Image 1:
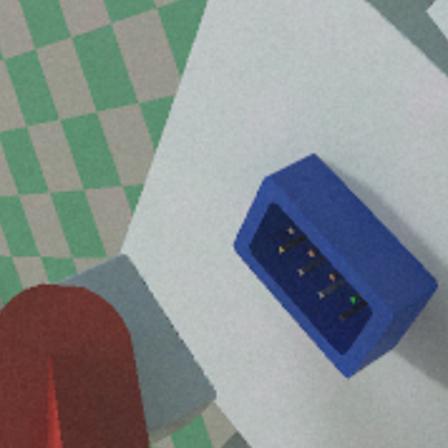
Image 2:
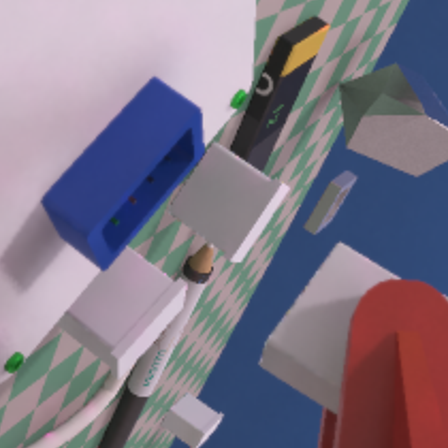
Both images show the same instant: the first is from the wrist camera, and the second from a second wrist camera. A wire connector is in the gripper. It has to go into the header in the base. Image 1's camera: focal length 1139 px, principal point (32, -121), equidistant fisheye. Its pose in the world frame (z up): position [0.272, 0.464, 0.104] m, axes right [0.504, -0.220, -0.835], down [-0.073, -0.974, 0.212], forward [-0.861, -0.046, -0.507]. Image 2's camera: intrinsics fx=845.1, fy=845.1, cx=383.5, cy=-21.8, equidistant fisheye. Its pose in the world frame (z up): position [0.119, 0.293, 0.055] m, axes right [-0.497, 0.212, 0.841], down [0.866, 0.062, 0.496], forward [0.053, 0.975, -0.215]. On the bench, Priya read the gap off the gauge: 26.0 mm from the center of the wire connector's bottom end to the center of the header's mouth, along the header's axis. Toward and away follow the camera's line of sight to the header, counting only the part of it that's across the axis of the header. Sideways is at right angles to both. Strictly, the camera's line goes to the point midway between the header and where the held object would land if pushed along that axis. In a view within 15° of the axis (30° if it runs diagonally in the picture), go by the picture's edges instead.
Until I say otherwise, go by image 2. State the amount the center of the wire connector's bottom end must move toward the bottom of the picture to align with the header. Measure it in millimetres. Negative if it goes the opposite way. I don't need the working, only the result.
-0.9

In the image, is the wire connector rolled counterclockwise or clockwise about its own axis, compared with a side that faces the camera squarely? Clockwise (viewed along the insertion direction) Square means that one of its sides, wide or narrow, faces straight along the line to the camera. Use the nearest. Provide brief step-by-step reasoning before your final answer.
Across its leading end, its midline runs from (261, 354) to (333, 254)
Square to the camera, that would run from (261, 359) to (335, 247)
So it's rolled about 24° clockwise
So: clockwise

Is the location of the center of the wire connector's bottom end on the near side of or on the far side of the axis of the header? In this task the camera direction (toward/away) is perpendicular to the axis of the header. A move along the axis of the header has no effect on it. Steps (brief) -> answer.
Image 2: leading end at (298, 303), header at (150, 192)
Image 1: leading end at (156, 340), header at (308, 279)
Let g be the gap along the axis, d the offset away from image 2's camera, and s the offset downward in image 2
s ≈ 0.9 mm
In image 2 it looks 26.5 mm out along the axis: 0.95 g + 0.3 d = 26.5
In image 1 it looks 18.1 mm out along the axis: 0.81 g - 0.49 d - 0.32 s = 18.1
Solving: g = 26.1 mm, d = 5.6 mm
So: far side

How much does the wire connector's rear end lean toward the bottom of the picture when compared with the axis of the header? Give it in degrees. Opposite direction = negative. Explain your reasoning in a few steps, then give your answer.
Leading end at (298, 303)
10 mm back along its center line: (357, 340)
If it were straight, that would be at (357, 341)
The difference has a component of 1.2 px toward the top of the picture
At about 6.85 px/mm, that's 1.2 / 6.85 = 0.2 mm
Its rear end leans asin(0.2 / 10) = 1° that way, so its leading end points toward the bottom of the picture
So: -1

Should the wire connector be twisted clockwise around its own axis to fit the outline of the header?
no
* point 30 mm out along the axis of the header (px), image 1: (120, 382)
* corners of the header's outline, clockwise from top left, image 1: (272, 198), (375, 311), (342, 358), (247, 249)
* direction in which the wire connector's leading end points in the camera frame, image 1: [0.84, -0.21, 0.49]
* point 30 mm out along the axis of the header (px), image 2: (323, 311)
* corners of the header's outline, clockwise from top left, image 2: (191, 125), (194, 158), (111, 256), (100, 230)
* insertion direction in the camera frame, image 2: [-0.84, -0.50, 0.21]
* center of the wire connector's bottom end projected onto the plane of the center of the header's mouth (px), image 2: (156, 203)
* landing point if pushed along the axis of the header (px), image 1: (319, 250)

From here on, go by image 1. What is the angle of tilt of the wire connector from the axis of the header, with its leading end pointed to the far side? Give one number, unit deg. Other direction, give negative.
-1
